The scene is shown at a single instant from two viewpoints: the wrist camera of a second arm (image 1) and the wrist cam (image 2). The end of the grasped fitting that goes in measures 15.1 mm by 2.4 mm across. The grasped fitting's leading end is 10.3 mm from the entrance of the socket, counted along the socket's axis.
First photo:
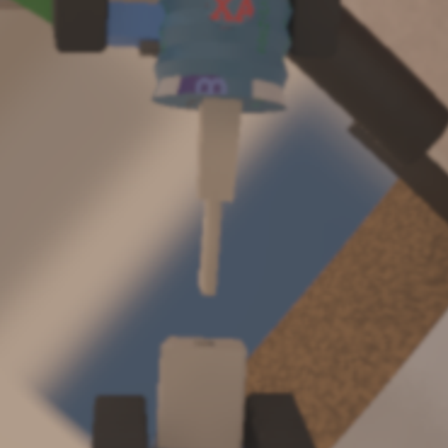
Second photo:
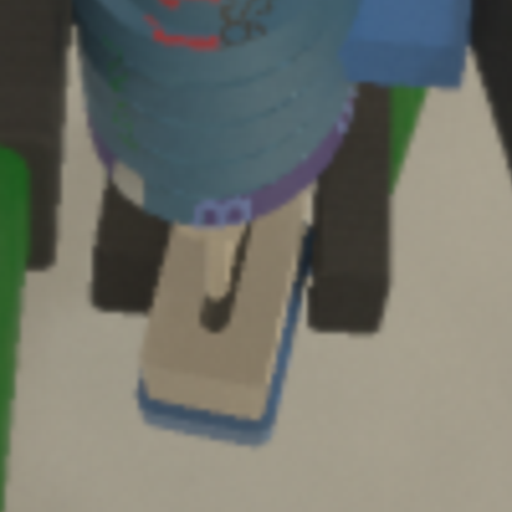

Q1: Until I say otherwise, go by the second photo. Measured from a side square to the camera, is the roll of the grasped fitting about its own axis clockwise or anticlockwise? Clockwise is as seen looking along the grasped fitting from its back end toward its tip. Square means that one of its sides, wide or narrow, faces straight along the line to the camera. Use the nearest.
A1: Clockwise
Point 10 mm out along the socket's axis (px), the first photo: [206, 290]
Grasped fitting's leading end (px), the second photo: [225, 243]
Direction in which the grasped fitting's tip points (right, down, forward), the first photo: [-0.06, 1.00, 0.08]
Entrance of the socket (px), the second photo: [226, 269]
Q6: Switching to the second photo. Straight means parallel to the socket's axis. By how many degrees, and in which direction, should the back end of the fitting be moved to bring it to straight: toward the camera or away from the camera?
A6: 8°, toward the camera
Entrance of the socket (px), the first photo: [204, 343]
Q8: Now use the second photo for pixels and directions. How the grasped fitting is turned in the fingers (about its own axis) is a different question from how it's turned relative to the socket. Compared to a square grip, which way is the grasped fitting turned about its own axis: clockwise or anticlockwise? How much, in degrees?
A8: Clockwise, 10°
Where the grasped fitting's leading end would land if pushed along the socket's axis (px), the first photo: [204, 343]
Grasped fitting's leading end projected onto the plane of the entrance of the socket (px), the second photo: [226, 270]
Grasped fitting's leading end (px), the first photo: [207, 289]
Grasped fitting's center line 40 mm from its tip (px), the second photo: [220, 52]
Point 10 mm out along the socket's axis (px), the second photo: [225, 243]
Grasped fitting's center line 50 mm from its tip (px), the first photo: [223, 28]
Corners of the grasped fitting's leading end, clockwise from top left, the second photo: [224, 189], [244, 192], [226, 298], [205, 295]
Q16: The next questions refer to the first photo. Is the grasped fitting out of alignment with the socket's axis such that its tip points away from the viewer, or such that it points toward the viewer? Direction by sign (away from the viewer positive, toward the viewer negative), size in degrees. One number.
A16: 8
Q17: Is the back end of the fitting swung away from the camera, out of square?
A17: No
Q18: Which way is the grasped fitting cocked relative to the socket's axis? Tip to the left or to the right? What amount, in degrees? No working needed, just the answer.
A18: Left, 2°
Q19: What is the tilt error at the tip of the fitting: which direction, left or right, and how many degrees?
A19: Left, 2°
